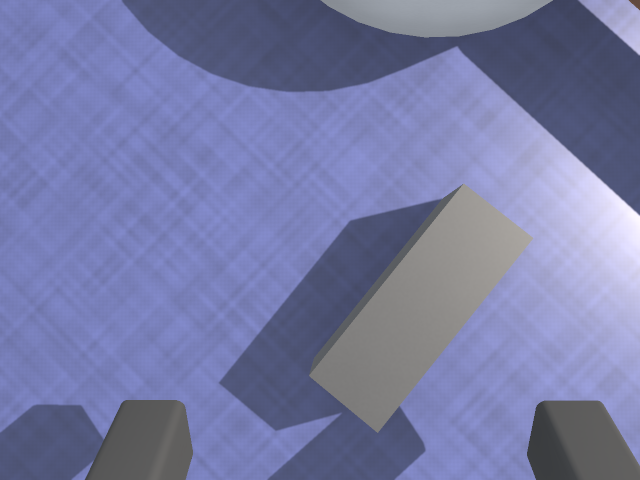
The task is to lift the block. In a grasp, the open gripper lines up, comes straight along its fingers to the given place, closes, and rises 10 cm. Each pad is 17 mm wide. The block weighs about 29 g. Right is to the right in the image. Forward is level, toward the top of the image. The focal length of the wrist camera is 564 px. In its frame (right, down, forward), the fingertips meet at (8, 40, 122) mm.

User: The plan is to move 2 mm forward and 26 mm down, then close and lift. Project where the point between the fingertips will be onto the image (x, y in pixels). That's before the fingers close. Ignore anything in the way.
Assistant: (356, 391)

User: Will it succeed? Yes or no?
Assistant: No
